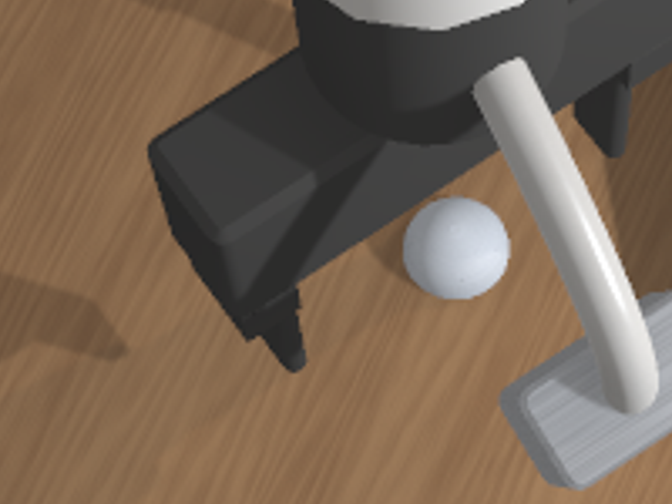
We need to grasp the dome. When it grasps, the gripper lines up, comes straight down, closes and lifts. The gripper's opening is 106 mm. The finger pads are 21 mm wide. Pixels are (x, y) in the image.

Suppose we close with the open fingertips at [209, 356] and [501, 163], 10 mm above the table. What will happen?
It slips out of the fingers as they lift.
